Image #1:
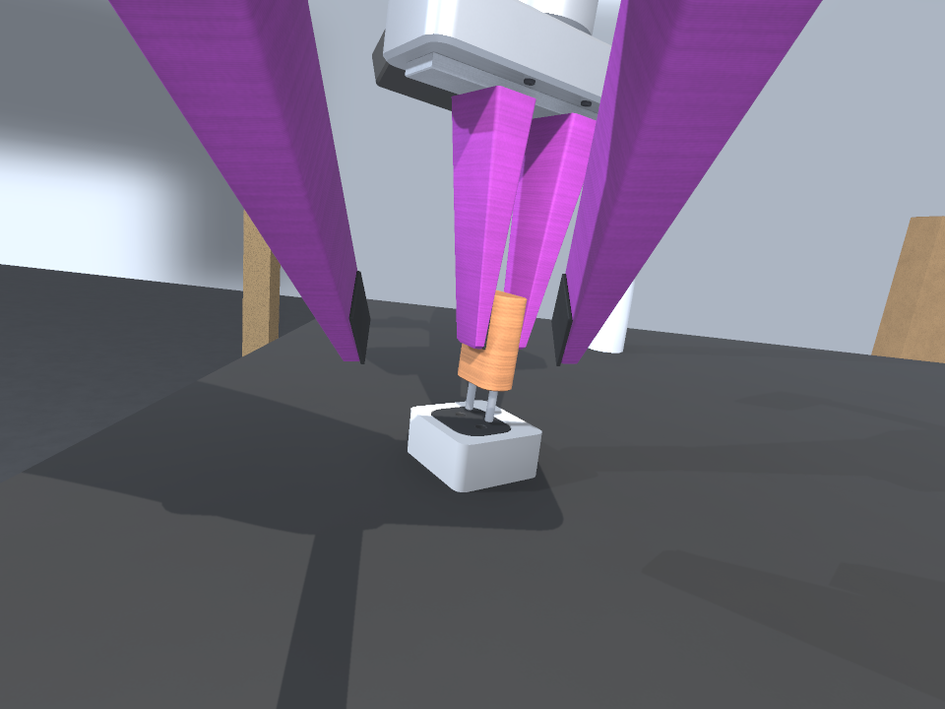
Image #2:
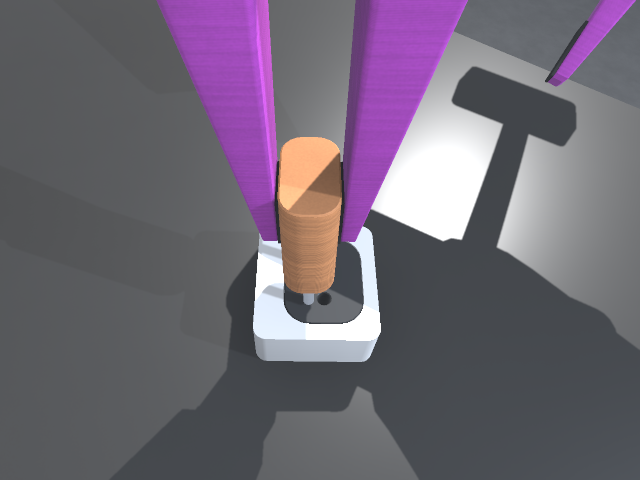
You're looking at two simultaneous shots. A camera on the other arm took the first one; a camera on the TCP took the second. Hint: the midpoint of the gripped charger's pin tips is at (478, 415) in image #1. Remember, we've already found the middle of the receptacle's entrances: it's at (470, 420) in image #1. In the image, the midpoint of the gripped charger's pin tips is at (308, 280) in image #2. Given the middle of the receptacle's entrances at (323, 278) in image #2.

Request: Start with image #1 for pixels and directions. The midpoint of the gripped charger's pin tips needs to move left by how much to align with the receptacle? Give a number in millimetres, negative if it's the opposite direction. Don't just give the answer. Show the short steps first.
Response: Leading end at (478, 415), receptacle at (470, 420)
Gap along the axis ≈ 1.6 mm
Pushed straight in, it lands at (478, 417)
Its miss has a component of 7.4 px right
Scale that way ≈ 1.89 px/mm
Offset = 7.4 / 1.89 = 3.9 mm
Answer: 3.9

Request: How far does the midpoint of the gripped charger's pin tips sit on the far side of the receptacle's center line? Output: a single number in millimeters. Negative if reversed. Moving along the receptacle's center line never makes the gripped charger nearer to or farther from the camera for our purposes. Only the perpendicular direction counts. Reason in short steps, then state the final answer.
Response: Image #1: leading end at (478, 415), receptacle at (470, 420)
Image #2: leading end at (308, 280), receptacle at (323, 278)
Let g be the gap along the axis, d the offset away from image #1's camera, and s the offset to the right in image #1
s ≈ 3.9 mm
In image #1 it looks 3.2 mm out along the axis: 0.94 g + 0.34 d = 3.2
In image #2 it looks -1.6 mm out along the axis: 0.5 g - 0.76 d + 0.41 s = -1.6
Solving: g = 1.5 mm, d = 5.2 mm
Answer: 5.2

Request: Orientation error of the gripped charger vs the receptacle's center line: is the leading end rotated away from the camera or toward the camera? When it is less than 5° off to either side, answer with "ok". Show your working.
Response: If it were straight, the gripped charger would be seen about 71° from end-on
It's seen about 72° from end-on
Its back end leans 72 - 71 = 1° away from the camera, so its leading end points toward the camera
Answer: ok
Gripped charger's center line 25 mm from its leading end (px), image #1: (485, 370)
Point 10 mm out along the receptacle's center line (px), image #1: (472, 402)
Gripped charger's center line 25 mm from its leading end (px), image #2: (309, 247)
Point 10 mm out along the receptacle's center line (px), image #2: (325, 266)
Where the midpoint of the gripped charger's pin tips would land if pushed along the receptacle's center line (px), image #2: (308, 282)

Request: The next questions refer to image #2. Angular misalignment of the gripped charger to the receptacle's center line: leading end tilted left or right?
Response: Right

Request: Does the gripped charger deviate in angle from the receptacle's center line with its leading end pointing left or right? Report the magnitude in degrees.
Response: 2° right
